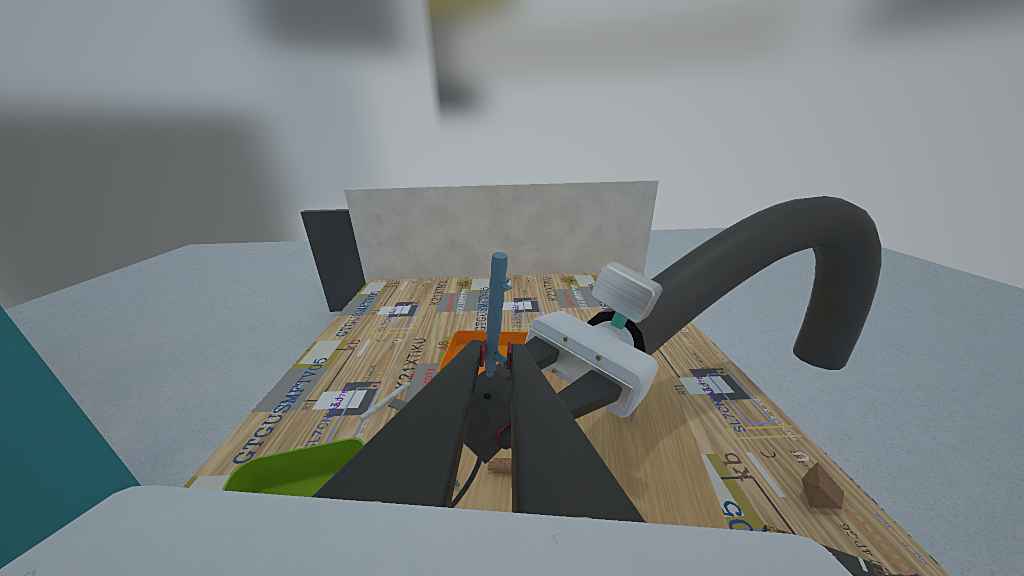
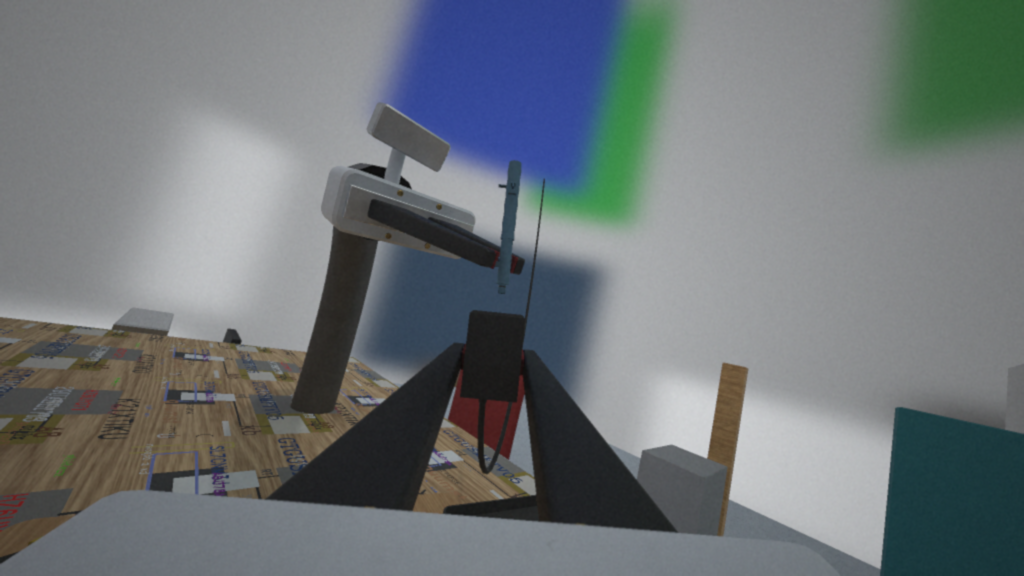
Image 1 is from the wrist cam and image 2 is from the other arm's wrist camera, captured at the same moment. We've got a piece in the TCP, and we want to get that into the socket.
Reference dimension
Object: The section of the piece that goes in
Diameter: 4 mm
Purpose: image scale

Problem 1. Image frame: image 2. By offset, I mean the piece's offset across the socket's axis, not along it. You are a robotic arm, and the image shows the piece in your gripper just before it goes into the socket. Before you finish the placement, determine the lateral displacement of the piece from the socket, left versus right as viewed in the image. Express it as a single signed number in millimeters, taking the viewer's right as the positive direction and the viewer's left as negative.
+4 mm

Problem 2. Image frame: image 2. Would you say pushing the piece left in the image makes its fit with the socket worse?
No

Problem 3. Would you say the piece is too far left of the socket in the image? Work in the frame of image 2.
No

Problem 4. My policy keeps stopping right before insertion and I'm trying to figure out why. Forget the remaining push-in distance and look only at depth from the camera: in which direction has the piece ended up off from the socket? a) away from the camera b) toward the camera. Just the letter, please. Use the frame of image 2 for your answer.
b

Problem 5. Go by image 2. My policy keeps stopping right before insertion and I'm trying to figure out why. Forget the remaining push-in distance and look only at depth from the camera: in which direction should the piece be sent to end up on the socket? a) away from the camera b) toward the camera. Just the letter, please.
a
